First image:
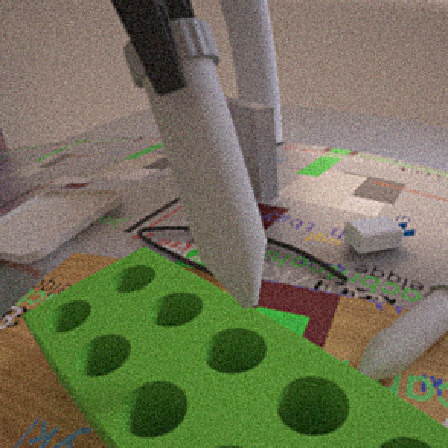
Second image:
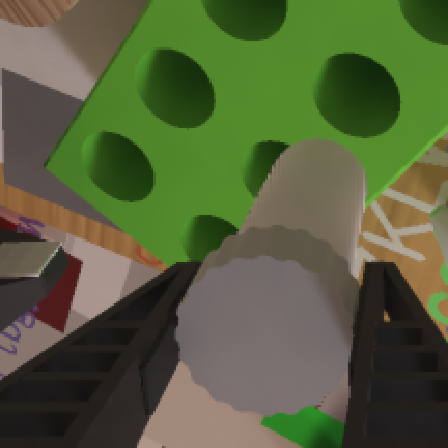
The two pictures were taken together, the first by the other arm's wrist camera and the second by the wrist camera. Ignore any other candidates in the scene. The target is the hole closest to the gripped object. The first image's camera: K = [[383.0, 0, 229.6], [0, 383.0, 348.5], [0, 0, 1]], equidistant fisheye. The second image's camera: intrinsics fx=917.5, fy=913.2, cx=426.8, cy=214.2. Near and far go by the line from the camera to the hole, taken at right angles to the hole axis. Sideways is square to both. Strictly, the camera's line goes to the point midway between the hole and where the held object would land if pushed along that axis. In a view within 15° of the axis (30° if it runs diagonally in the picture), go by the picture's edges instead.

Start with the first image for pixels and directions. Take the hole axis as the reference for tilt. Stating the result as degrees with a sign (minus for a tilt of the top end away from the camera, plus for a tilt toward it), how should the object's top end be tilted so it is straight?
+18°
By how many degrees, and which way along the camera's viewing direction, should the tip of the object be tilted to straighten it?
18° away from the camera
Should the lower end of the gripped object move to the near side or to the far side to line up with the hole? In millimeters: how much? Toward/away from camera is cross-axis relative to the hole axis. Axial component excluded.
1.3 mm to the far side
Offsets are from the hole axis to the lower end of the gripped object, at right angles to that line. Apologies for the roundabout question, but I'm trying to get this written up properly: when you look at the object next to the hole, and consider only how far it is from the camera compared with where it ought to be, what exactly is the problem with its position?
It's too close to the camera
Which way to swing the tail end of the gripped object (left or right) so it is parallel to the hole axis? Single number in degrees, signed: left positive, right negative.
-10
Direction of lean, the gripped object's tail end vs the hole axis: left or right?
left
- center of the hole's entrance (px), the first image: (234, 349)
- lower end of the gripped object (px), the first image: (249, 304)
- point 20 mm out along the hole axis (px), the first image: (229, 312)
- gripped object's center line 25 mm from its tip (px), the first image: (230, 240)
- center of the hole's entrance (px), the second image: (356, 96)
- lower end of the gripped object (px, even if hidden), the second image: (327, 159)
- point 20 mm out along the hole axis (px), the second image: (330, 128)
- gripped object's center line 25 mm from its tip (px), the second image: (317, 189)
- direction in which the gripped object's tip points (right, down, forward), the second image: [0.00, -0.35, 0.94]
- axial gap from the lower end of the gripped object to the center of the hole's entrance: 23.6 mm
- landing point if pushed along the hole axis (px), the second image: (357, 120)
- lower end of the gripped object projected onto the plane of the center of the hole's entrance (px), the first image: (252, 350)
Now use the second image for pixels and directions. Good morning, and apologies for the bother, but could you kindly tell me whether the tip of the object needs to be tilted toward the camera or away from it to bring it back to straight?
Toward
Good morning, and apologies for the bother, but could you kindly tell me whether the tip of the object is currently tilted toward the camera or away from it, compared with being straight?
Away
